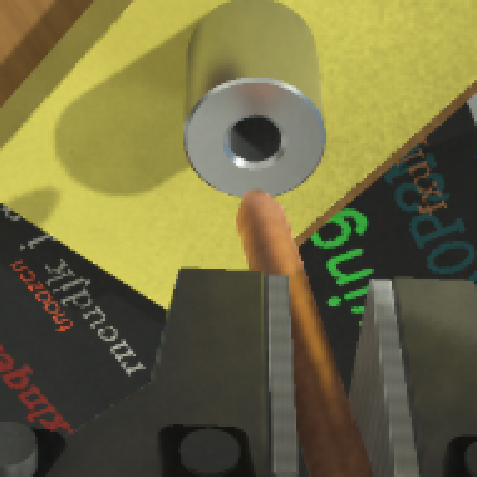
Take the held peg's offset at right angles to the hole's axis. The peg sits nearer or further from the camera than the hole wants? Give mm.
Further, 1 mm.
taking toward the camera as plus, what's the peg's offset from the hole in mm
-1 mm
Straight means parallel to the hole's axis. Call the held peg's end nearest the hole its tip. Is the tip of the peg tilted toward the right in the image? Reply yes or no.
no
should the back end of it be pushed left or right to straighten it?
left
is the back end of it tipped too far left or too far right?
right
